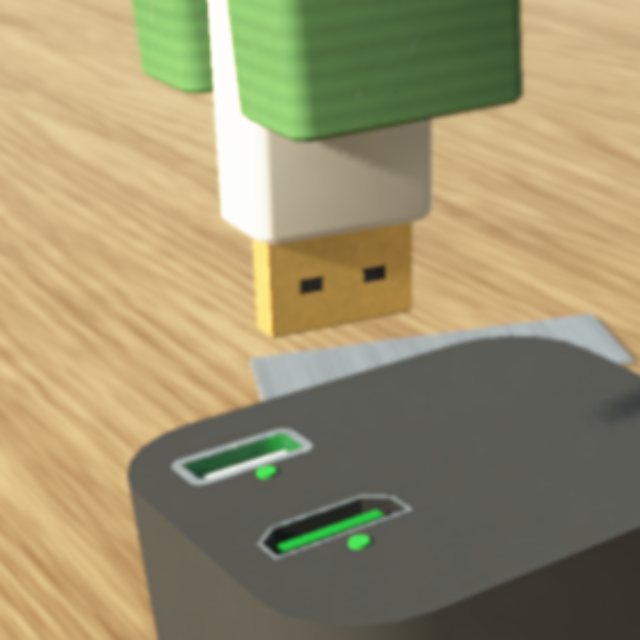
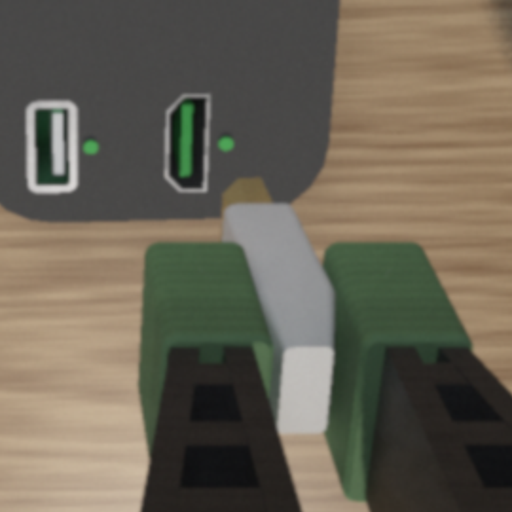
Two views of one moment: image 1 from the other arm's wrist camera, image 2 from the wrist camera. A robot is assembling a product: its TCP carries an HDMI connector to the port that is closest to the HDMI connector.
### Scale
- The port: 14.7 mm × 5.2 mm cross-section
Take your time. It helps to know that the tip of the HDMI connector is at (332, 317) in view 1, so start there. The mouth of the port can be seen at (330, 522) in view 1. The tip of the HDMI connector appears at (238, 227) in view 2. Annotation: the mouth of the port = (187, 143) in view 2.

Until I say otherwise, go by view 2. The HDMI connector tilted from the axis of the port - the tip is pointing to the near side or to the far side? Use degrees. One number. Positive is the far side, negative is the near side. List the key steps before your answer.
If it were straight, the HDMI connector would be seen about 34° from end-on
It's seen about 31° from end-on
Its rear end leans 34 - 31 = 3° to the near side, so its tip points to the far side
Final answer: 3

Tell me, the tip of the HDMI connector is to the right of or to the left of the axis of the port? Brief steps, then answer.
Tip at (238, 227), port at (187, 143)
Gap along the axis ≈ 22.5 mm
Pushed straight in, it lands at (211, 139)
Its miss has a component of 24.7 px right
Scale that way ≈ 7.22 px/mm
Offset = 24.7 / 7.22 = 3.4 mm
Final answer: Right

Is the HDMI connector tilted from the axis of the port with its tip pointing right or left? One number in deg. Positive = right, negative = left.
-3
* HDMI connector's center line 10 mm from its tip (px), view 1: (329, 208)
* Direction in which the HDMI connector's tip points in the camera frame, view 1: [-0.05, 0.87, 0.50]
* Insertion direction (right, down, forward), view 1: [0.02, 0.86, 0.51]
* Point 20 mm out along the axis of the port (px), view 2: (208, 221)
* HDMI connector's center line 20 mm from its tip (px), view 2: (275, 317)
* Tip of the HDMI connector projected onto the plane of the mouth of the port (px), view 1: (353, 533)
